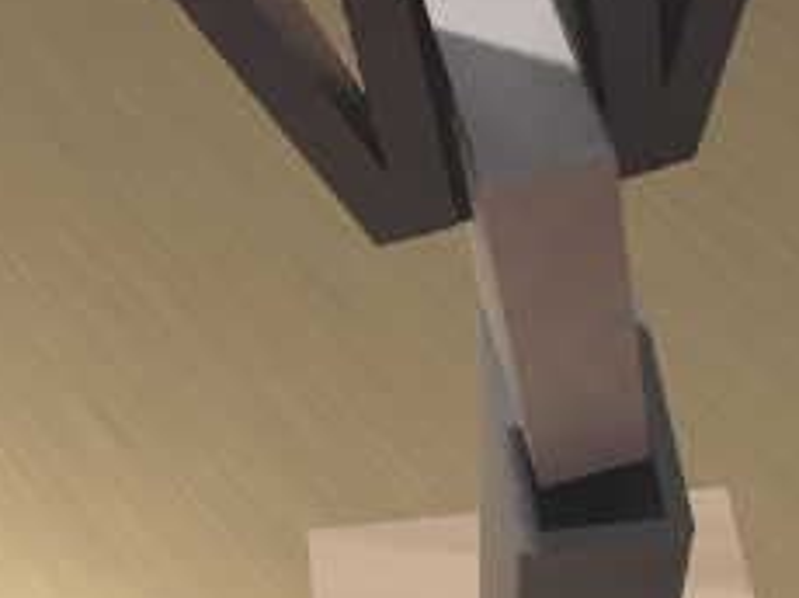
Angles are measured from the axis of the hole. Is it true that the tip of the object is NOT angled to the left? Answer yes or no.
yes
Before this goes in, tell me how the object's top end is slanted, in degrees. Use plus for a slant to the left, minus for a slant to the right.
+8°
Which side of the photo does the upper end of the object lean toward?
The left.
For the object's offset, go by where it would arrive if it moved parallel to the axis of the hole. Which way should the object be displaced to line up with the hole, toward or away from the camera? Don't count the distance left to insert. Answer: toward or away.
toward
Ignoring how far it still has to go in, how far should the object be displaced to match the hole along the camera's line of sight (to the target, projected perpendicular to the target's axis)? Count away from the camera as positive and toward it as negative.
-1.3 mm
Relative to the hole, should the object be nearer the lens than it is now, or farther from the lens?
Nearer
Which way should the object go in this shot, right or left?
It should go right.
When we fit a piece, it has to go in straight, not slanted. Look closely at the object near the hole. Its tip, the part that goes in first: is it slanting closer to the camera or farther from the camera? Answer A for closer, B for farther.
B
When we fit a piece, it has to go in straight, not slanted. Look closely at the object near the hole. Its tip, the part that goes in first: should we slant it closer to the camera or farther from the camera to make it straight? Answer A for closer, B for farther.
A
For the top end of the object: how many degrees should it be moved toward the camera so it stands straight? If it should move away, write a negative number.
-2°
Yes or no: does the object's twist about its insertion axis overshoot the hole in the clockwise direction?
No
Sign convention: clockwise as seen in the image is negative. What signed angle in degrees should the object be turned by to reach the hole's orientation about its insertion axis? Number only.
-6
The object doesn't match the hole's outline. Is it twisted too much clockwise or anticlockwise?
anticlockwise
